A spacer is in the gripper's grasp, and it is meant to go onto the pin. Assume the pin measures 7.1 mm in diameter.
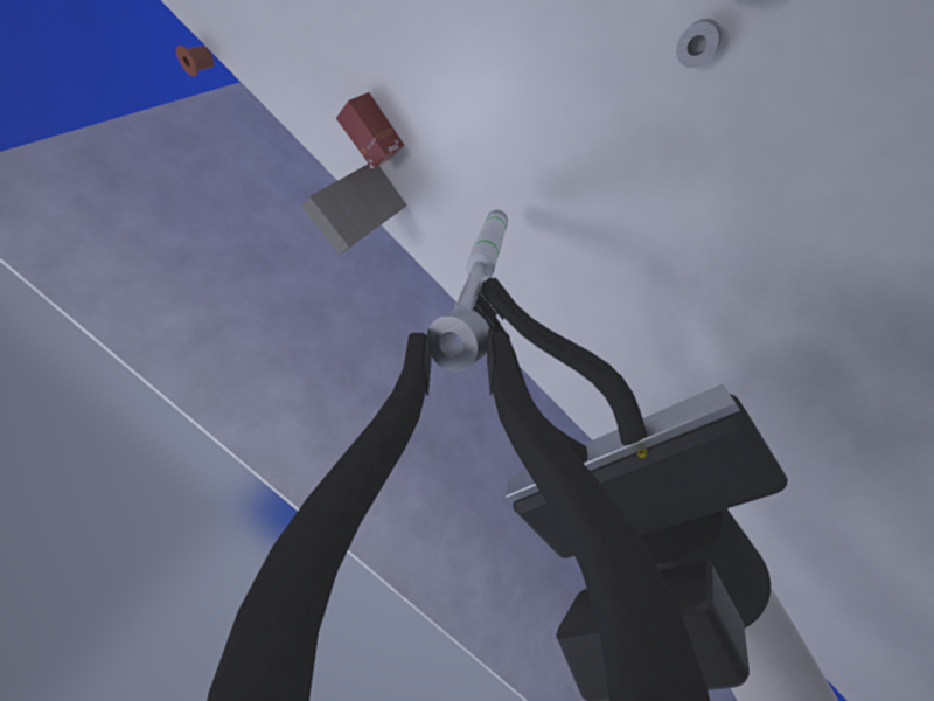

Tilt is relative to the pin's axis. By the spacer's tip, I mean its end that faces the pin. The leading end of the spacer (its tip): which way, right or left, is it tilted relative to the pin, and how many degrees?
Right, 20°
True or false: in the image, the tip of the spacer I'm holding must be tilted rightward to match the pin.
False
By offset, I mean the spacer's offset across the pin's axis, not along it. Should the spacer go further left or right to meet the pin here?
left
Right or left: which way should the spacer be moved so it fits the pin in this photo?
left
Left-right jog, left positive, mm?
4.1 mm
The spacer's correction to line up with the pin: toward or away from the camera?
Away
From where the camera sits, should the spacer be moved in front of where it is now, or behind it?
behind
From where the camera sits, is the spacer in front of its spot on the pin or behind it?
in front
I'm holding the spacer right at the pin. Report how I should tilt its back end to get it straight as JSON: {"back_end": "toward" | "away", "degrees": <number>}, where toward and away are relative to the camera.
{"back_end": "away", "degrees": 5}
